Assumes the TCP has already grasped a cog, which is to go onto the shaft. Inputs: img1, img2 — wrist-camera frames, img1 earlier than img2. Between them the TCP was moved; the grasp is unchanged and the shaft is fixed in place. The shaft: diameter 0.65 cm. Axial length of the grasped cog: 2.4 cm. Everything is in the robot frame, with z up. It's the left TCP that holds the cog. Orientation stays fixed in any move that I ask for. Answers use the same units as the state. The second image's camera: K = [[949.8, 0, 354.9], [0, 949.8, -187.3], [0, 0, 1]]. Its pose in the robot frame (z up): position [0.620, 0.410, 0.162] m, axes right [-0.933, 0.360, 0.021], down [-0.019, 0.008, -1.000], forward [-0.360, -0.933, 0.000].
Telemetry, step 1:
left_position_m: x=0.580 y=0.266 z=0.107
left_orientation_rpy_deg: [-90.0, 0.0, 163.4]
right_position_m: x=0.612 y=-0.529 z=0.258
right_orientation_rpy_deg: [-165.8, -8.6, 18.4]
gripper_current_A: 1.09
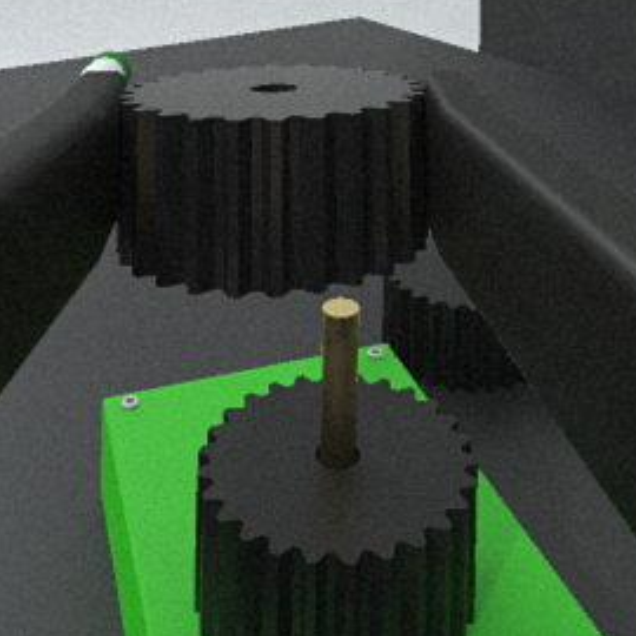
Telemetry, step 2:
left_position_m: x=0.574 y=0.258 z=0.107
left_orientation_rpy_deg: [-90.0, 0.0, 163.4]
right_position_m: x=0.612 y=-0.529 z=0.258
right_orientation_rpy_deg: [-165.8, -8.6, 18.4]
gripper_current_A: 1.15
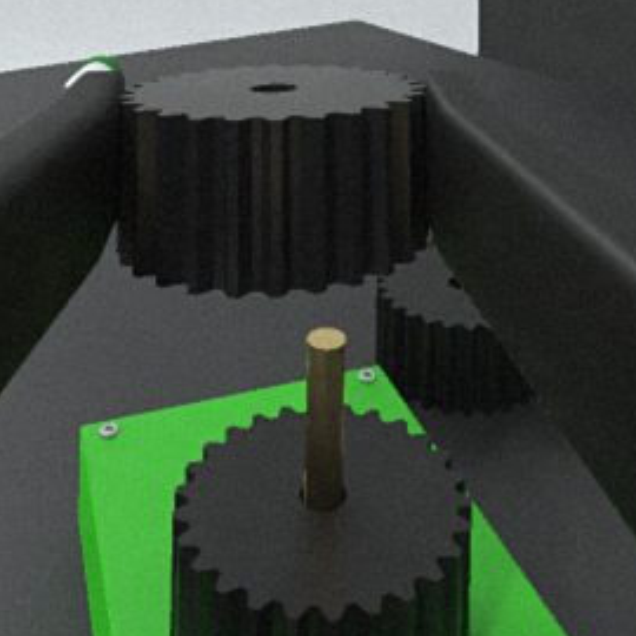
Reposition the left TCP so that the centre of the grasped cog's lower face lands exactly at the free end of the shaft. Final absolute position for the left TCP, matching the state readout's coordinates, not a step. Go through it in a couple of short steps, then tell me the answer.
Now at x=0.574 y=0.258 z=0.107
Move by x=-0.010 y=-0.002 z=-0.020
x: 0.574 - 0.010 = 0.564
y: 0.258 - 0.002 = 0.256
z: 0.107 - 0.020 = 0.087
Answer: x=0.564 y=0.256 z=0.087
